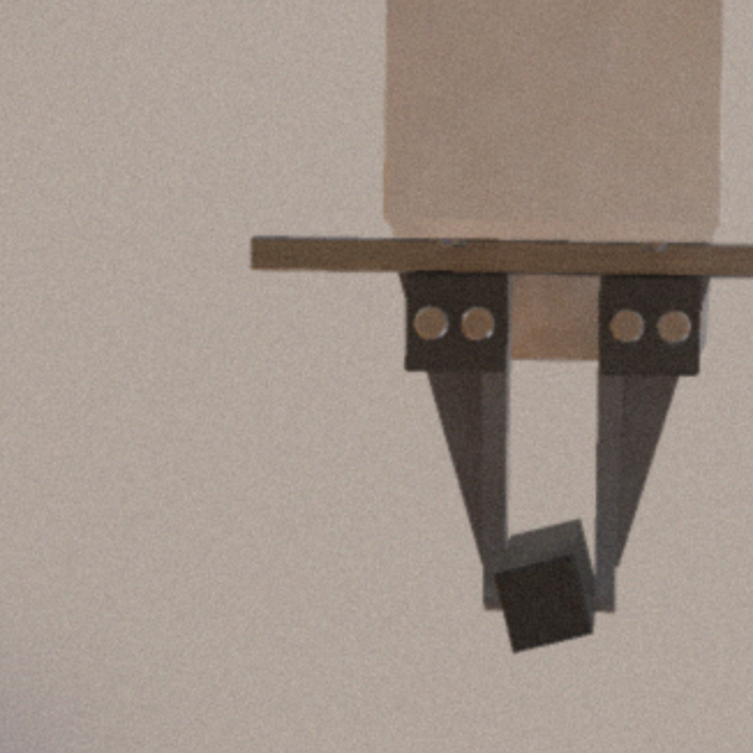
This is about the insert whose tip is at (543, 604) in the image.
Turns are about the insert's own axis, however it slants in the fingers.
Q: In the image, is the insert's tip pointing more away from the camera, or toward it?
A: toward
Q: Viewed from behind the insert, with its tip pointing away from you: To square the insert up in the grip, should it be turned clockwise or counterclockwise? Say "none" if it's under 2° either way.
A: counterclockwise
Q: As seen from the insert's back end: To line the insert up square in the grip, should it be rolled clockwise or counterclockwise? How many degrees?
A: counterclockwise, 14°
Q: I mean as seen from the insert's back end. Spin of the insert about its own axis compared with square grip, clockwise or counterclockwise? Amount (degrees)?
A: clockwise, 14°
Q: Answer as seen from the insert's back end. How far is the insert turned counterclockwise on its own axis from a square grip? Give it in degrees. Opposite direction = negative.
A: -14
